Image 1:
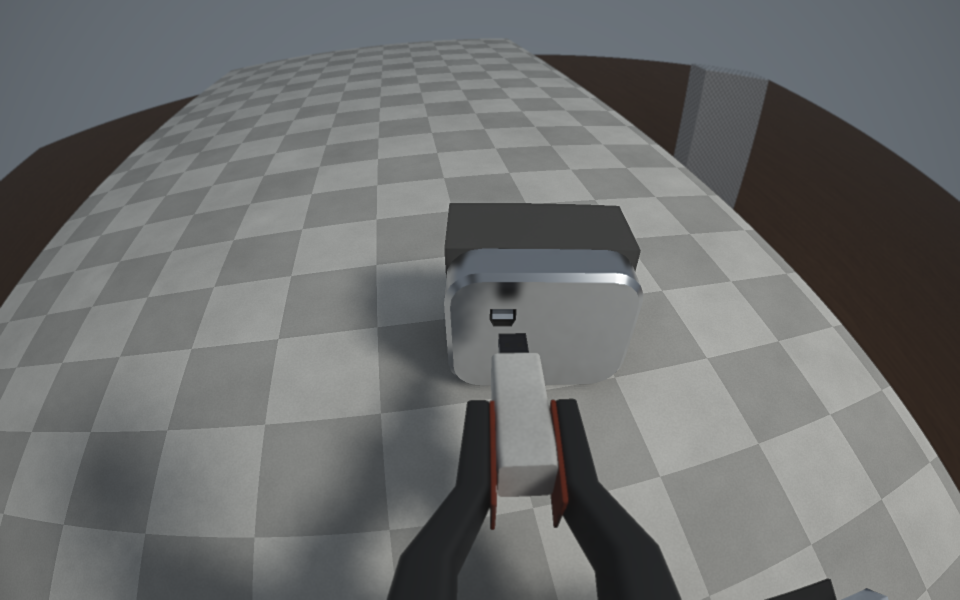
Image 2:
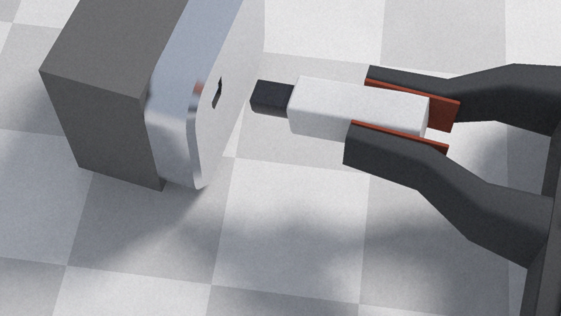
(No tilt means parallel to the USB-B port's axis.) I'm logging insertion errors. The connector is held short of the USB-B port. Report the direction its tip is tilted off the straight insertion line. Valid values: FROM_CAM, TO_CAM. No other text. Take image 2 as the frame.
FROM_CAM
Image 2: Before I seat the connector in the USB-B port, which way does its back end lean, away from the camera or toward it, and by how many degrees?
Toward the camera, by 7 degrees.
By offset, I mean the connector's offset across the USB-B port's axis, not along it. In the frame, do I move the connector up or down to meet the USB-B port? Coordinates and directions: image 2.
down
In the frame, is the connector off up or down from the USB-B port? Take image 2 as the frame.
up
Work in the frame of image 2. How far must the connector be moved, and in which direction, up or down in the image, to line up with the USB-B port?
2 mm down
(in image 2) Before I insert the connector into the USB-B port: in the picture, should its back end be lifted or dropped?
Dropped
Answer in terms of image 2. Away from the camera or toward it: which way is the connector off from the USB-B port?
away
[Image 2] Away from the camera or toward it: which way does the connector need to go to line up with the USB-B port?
toward
